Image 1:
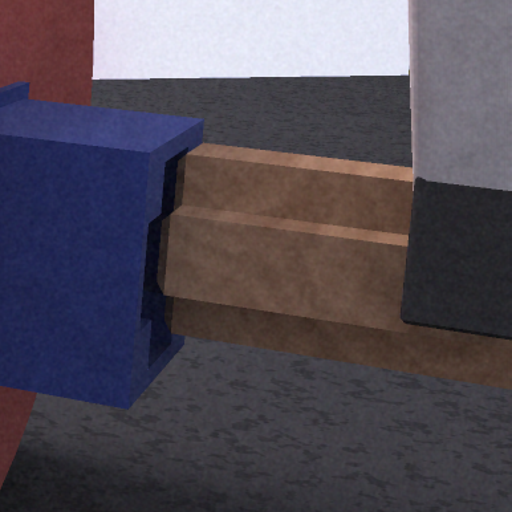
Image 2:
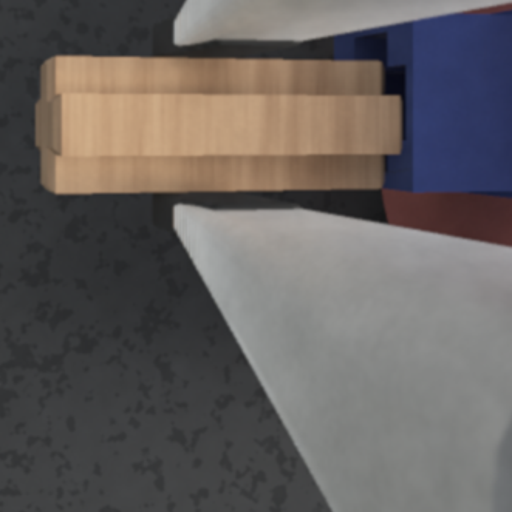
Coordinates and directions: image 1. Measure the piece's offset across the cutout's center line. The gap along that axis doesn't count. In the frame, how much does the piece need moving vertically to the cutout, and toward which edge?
2.7 mm, toward the bottom edge

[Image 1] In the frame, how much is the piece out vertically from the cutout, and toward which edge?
2.7 mm, toward the top edge

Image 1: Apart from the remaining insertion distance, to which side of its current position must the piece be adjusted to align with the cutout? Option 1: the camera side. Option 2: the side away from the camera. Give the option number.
1
